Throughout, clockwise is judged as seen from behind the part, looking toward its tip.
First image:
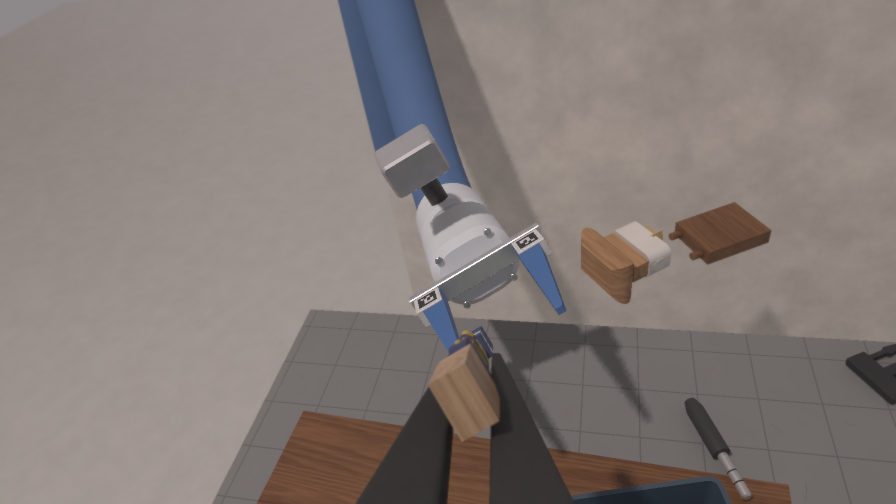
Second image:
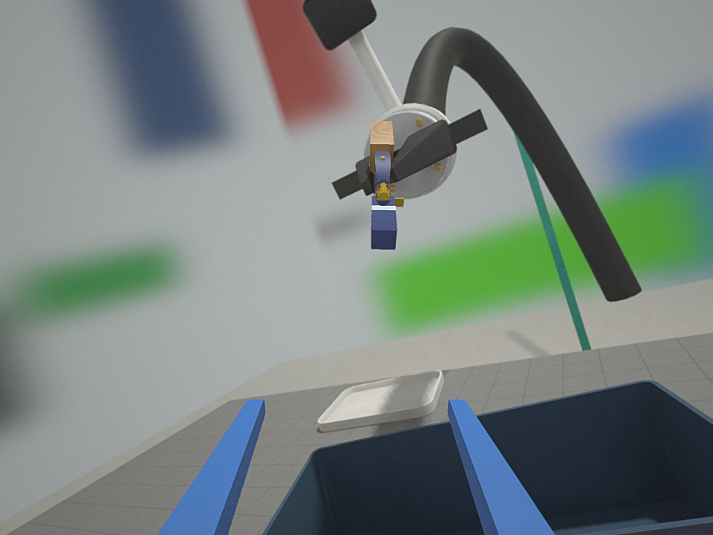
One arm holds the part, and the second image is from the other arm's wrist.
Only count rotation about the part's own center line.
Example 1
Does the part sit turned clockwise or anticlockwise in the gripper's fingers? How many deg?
anticlockwise, 30°
